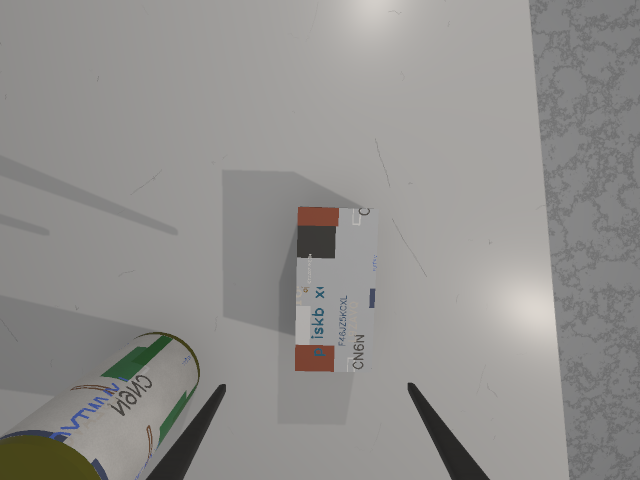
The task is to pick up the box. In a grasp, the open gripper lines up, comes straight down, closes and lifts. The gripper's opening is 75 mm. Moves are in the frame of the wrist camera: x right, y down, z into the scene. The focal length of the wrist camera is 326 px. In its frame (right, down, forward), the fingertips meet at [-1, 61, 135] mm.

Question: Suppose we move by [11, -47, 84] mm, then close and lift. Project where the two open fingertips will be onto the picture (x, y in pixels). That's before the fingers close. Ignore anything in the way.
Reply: [277, 260] and [389, 260]

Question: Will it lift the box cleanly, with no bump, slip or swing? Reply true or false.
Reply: true

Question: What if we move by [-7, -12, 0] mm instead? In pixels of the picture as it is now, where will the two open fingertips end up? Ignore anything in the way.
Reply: [208, 358] and [390, 357]

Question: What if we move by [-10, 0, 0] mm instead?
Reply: [202, 387] and [384, 386]
